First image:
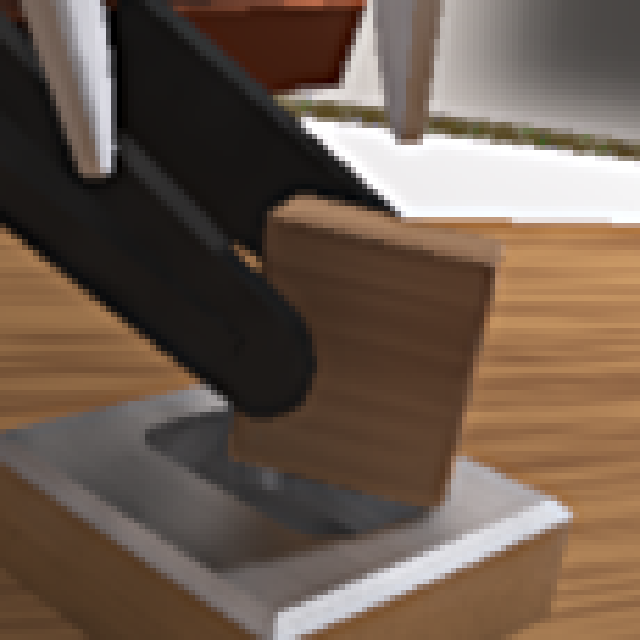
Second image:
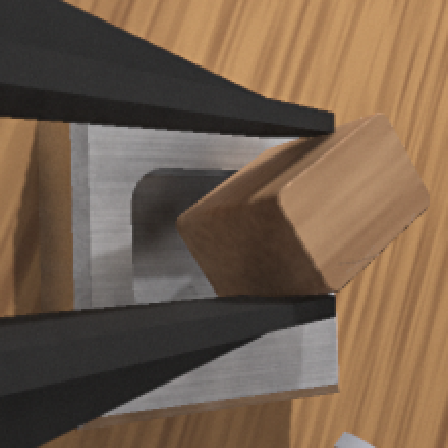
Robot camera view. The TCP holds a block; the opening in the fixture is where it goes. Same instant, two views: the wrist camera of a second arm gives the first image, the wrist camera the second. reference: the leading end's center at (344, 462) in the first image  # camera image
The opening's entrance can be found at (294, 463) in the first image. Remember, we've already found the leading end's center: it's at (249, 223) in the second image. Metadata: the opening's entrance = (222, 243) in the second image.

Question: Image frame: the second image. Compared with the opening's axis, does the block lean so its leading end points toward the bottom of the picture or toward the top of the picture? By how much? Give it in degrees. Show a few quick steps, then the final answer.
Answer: Leading end at (249, 223)
20 mm back along its center line: (326, 206)
If it were straight, that would be at (327, 217)
The difference has a component of 11.1 px toward the top of the picture
At about 6.99 px/mm, that's 11.1 / 6.99 = 1.6 mm
Its back end leans asin(1.6 / 20) = 5° that way, so its leading end points toward the bottom of the picture
Answer: Down, 5°
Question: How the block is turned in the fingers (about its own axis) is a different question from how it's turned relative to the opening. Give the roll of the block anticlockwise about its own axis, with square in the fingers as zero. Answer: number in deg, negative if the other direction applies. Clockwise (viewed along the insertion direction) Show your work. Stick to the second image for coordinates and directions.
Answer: Across its leading end, its midline runs from (224, 181) to (273, 264)
Square in the fingers, that would run from (245, 174) to (252, 272)
So it's rolled about 32° anticlockwise
Answer: 32
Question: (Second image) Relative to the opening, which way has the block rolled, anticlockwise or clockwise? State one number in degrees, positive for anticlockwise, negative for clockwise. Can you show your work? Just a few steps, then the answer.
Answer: Across its leading end, its midline runs from (224, 181) to (273, 264)
Matched to the opening, that would run from (245, 174) to (252, 272)
So it's rolled about 32° anticlockwise
Answer: 32
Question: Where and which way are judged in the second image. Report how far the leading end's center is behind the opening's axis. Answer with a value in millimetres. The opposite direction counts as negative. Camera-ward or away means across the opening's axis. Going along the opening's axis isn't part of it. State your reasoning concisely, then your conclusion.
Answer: The second image: leading end at (249, 223), opening at (222, 243)
The first image: leading end at (344, 462), opening at (294, 463)
Let g be the gap along the axis, d the offset away from the second image's camera, and s the offset downward in the second image
s ≈ -3.0 mm
In the second image it looks 4.4 mm out along the axis: 0.54 g + 0.84 d + 0.02 s = 4.4
In the first image it looks 0.8 mm out along the axis: 0.91 g - 0.27 d - 0.31 s = 0.8
Solving: g = 1.2 mm, d = 4.5 mm
Answer: 4.5
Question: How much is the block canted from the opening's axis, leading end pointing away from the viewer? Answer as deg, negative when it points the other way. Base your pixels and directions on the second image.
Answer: 0
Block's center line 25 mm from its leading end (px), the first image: (387, 247)
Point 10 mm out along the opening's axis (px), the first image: (305, 380)
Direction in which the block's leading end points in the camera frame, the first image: [-0.16, 0.96, 0.24]
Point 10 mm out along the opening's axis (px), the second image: (258, 242)
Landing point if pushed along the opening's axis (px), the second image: (245, 223)
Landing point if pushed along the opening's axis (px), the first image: (342, 471)
